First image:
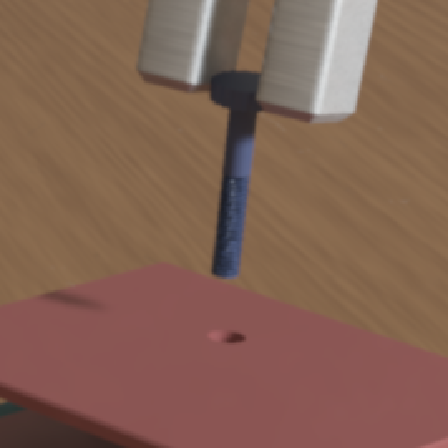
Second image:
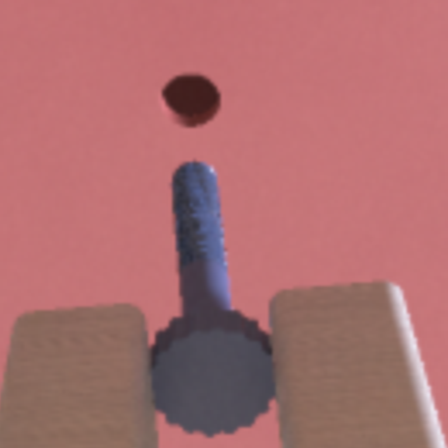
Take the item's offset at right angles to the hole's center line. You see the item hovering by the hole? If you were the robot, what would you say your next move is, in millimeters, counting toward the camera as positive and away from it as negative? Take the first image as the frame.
-2 mm

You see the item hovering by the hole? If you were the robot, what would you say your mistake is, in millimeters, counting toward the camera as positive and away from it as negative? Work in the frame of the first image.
+2 mm

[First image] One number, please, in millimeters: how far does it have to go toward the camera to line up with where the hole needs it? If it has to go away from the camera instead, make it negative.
-2 mm

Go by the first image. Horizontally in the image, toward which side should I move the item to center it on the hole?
The right.

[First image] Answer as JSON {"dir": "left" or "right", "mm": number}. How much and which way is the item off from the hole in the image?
{"dir": "left", "mm": 1}

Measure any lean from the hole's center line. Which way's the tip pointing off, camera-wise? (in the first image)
Away from the camera.

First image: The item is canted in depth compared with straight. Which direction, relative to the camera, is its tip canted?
Away from the camera
